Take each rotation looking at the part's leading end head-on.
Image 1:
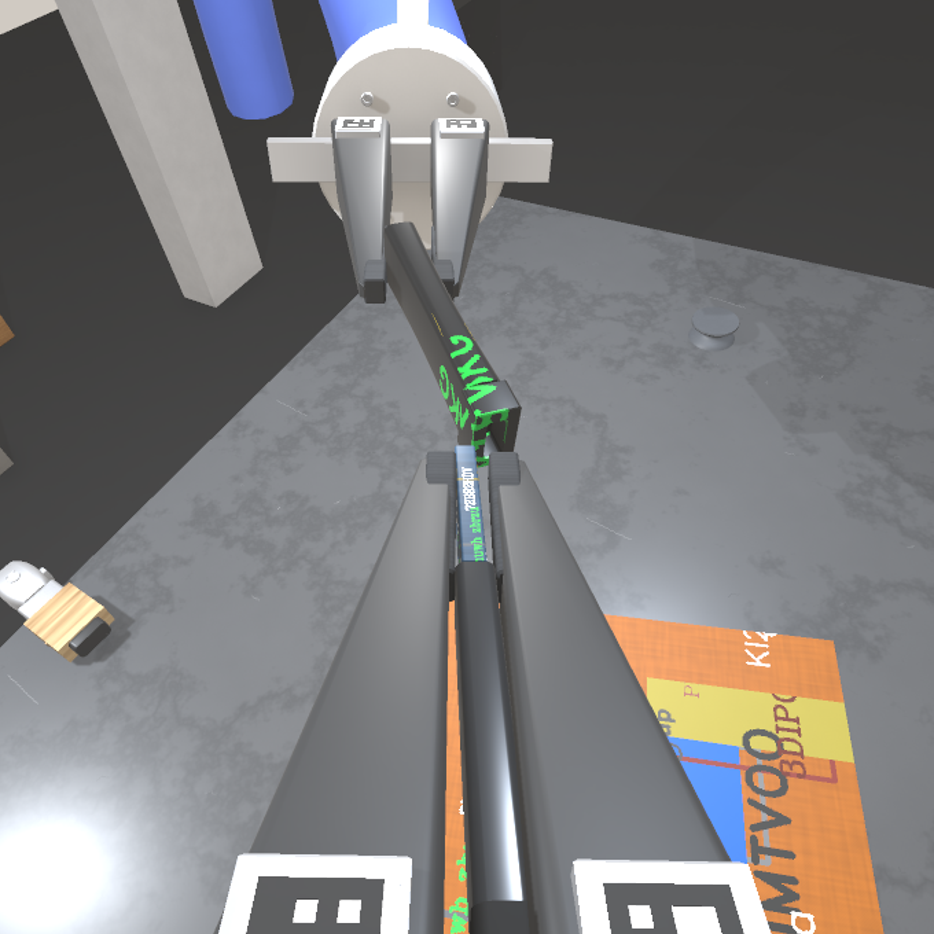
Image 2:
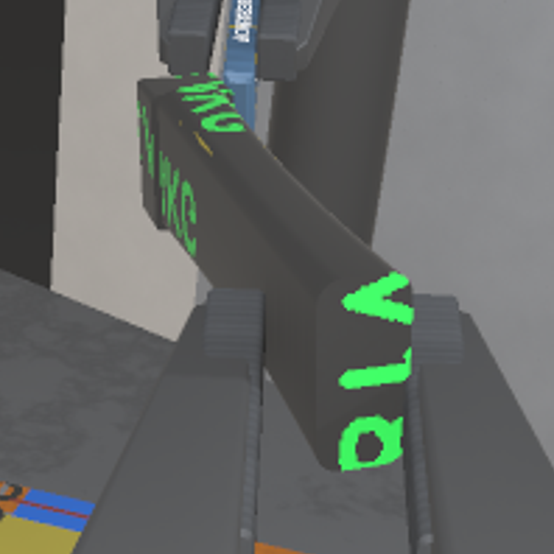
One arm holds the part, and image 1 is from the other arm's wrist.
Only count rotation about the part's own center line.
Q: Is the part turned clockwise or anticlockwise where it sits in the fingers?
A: clockwise
